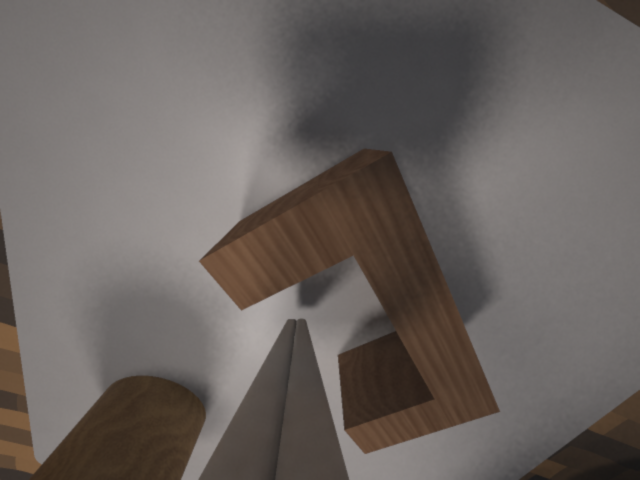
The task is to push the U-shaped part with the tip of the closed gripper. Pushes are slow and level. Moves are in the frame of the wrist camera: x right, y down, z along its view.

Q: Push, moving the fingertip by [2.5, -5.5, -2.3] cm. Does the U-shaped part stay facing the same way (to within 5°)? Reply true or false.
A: false

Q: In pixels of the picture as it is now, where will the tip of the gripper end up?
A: [369, 181]

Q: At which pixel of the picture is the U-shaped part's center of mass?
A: [380, 305]

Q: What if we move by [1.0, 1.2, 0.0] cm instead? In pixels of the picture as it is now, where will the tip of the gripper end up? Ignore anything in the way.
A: [322, 356]
